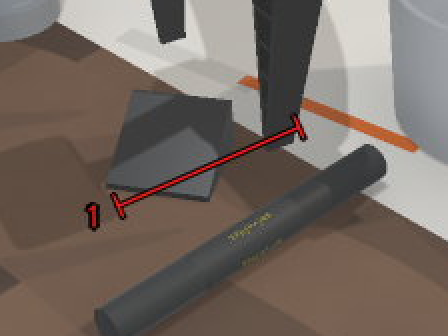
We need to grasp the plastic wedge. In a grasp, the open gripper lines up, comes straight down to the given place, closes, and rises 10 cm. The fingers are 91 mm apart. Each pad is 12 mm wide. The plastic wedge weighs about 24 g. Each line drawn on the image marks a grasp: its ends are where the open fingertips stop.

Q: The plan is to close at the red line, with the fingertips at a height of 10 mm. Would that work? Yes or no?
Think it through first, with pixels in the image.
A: Open fingertips: (118, 206) and (298, 127)
Way in: clear.
The fingers overlap it by 4 mm from their tips.
They meet a corner or a slope.
That's too steep for friction to hold.
Answer: No
